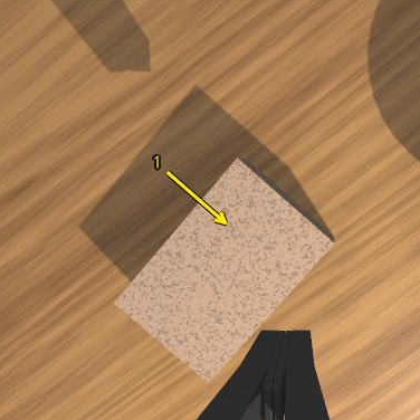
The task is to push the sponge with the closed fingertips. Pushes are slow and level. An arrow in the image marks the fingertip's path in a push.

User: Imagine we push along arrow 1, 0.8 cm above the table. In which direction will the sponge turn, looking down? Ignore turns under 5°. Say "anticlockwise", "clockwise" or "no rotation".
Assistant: clockwise
